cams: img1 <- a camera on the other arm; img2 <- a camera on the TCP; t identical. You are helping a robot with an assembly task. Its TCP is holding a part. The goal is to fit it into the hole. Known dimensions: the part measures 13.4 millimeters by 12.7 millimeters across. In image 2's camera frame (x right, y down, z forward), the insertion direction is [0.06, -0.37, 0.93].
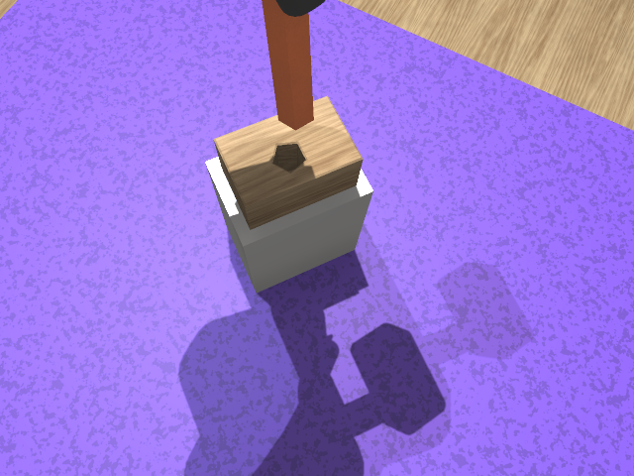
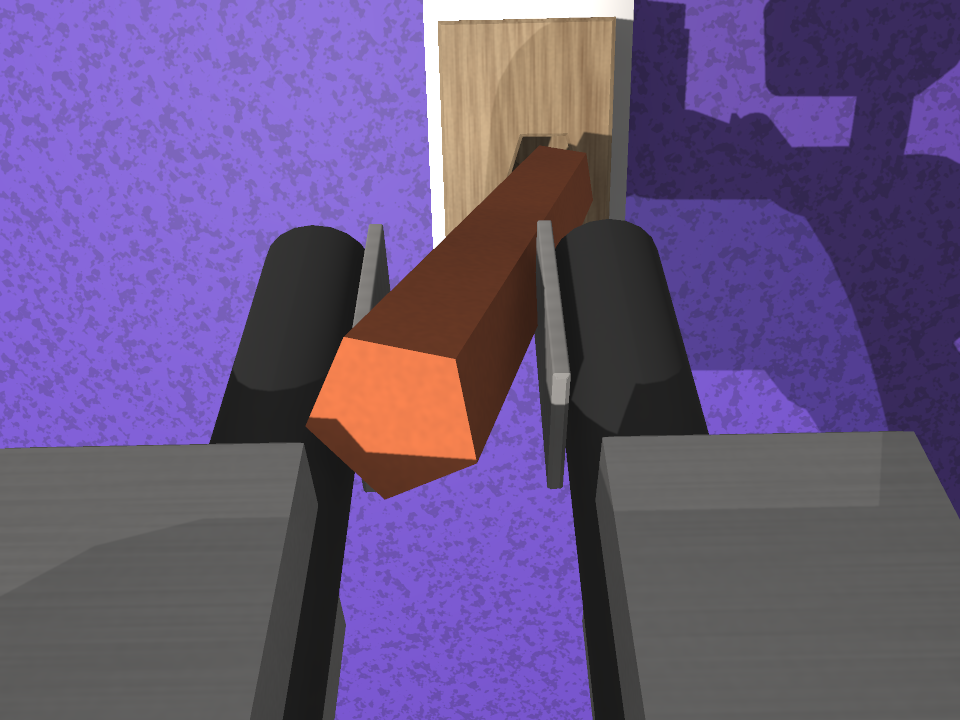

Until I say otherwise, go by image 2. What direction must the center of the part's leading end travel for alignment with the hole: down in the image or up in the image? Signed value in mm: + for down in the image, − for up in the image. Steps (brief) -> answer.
Tip at [557, 181], hole at [543, 166]
Gap along the axis ≈ 32.8 mm
Pushed straight in, it lands at [554, 154]
Its miss has a component of 12.3 px up in the image
Scale that way ≈ 4.78 px/mm
Offset = 12.3 / 4.78 = 2.6 mm
Final answer: 2.6
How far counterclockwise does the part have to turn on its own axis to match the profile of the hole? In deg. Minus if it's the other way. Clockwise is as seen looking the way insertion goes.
8
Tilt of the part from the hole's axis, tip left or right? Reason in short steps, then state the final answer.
Tip at [557, 181]
50 mm back along its center line: [507, 253]
If it were straight, that would be at [565, 253]
The difference has a component of 58.4 px left
At about 8.15 px/mm, that's 58.4 / 8.15 = 7.2 mm
Its back end leans asin(7.2 / 50) = 8° that way, so its tip points right
Final answer: Right
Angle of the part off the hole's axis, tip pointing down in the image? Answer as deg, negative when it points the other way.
0
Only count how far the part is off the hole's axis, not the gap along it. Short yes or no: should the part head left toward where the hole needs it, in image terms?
Yes
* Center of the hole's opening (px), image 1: [288, 156]
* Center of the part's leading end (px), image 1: [296, 115]
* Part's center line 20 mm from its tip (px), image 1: [292, 76]
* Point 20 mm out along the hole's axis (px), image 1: [288, 131]
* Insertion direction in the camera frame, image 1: [-0.04, 0.35, 0.94]
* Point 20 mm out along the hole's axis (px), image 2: [544, 183]
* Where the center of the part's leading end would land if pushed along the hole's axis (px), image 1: [296, 158]
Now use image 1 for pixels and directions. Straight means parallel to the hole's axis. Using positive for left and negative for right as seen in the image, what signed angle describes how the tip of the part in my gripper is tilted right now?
-3°
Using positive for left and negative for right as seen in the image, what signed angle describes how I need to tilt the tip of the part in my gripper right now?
3°
